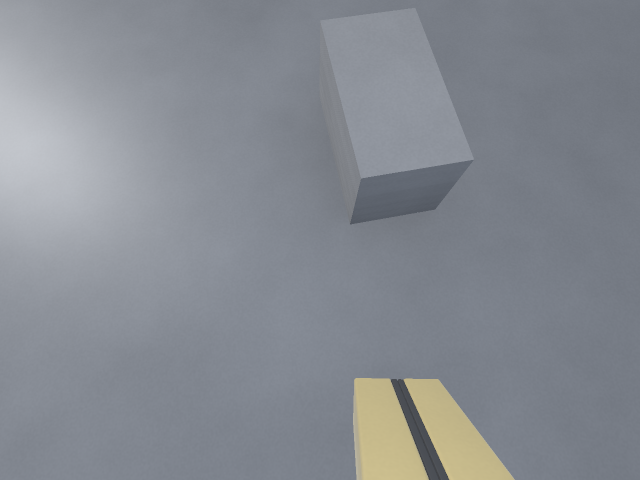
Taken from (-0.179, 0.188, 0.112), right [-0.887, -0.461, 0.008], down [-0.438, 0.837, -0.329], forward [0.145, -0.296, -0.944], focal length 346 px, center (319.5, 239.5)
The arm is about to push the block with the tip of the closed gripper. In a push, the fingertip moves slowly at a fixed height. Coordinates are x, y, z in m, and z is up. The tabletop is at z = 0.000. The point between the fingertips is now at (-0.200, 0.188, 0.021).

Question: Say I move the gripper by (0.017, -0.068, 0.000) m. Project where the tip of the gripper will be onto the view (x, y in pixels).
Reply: (433, 155)

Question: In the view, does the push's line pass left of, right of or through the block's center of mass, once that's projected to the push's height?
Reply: Right of it

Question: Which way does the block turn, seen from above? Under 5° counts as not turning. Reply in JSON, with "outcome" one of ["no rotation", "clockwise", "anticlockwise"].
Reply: {"outcome": "anticlockwise"}

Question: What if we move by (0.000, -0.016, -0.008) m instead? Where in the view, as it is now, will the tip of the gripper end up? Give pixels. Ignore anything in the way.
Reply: (412, 341)

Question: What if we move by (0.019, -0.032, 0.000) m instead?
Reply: (378, 251)
